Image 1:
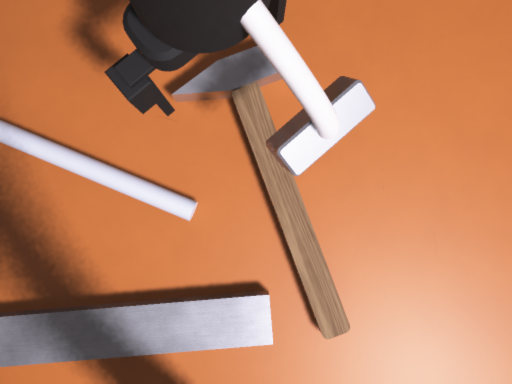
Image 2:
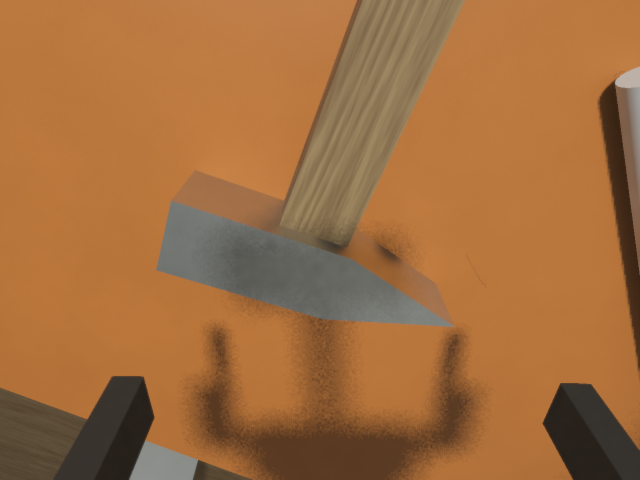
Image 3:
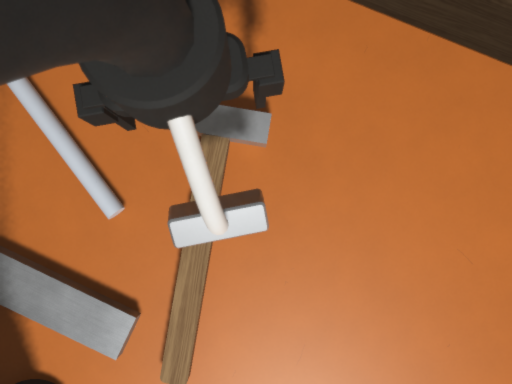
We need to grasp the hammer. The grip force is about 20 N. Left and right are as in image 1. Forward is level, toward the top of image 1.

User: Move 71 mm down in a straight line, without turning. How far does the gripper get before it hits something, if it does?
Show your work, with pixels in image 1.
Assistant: Path of the gripper's tip: (219, 62) to (225, 85)
Height above the table: 78 mm to 7 mm
After 50 mm, a finger hits the hammer at (274, 39).
Answer: About 50 mm
